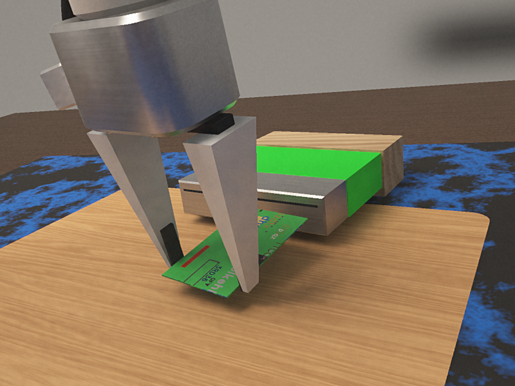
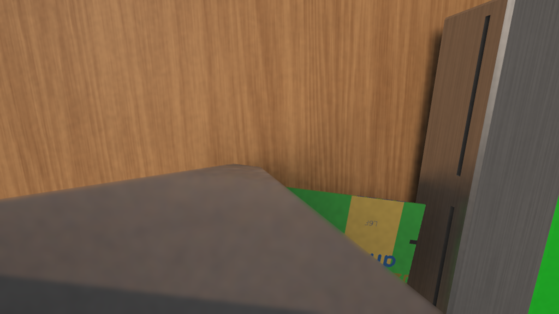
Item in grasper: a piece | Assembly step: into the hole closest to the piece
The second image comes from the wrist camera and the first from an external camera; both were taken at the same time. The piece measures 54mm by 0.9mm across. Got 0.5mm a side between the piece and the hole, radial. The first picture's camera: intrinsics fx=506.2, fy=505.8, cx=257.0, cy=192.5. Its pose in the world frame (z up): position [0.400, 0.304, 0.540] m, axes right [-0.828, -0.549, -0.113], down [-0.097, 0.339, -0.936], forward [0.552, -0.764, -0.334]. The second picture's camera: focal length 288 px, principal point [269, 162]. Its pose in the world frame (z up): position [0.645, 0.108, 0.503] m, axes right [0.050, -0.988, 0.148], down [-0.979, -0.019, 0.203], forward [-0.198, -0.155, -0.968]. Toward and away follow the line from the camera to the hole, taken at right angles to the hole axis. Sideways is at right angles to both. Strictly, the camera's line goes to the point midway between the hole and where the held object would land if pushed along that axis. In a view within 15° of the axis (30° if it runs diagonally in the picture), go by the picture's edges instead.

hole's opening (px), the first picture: [283, 202]
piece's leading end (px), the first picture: [275, 212]
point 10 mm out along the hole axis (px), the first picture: [275, 207]
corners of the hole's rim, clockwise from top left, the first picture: [251, 197], [316, 205], [317, 207], [251, 199]
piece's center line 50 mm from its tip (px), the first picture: [230, 252]
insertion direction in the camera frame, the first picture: [0.55, -0.34, 0.76]
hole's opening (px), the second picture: [440, 272]
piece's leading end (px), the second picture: [410, 267]
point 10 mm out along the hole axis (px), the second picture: [417, 273]
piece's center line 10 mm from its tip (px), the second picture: [385, 264]
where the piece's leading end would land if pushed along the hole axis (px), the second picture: [434, 266]
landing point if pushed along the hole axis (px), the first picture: [283, 206]
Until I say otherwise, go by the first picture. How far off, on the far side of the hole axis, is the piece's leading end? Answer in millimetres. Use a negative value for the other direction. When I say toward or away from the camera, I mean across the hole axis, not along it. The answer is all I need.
2.2
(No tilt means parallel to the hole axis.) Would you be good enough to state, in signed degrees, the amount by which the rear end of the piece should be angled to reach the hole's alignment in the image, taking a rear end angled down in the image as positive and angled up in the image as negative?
-5°
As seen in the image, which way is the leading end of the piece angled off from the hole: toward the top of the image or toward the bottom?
top
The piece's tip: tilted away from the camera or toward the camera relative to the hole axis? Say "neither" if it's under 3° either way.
toward
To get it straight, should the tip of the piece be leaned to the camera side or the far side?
Lean it 9° to the far side.
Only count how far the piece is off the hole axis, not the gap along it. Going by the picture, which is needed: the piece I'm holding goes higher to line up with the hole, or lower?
higher
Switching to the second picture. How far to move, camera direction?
2.7 mm toward the camera.
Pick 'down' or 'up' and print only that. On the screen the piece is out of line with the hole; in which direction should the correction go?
down
